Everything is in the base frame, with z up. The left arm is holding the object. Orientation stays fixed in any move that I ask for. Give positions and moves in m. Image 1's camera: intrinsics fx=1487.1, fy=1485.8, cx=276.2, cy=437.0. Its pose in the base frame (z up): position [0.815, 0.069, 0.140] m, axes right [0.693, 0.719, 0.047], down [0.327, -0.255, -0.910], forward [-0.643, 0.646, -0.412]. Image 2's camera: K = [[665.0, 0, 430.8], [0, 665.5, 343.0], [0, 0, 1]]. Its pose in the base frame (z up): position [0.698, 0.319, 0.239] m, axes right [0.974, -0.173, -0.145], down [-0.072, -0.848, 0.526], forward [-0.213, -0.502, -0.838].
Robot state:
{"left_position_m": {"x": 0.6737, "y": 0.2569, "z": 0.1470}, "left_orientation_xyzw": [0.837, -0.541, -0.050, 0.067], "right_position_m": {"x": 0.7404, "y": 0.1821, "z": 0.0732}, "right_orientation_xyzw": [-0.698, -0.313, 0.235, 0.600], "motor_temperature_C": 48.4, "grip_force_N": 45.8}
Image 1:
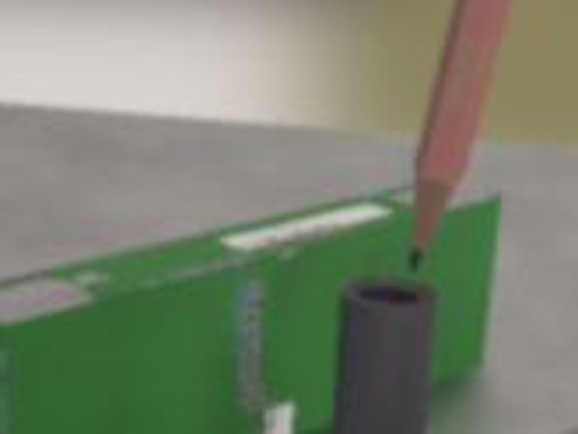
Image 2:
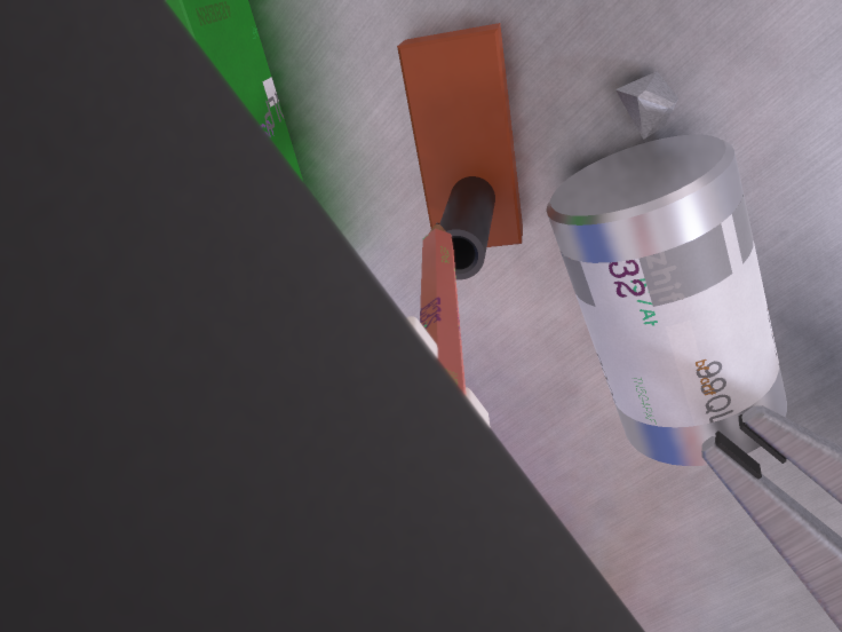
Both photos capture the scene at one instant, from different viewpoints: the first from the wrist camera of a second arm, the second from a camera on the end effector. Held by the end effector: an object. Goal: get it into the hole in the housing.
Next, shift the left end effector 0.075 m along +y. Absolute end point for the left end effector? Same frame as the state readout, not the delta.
{"x": 0.6737, "y": 0.3319, "z": 0.1470}
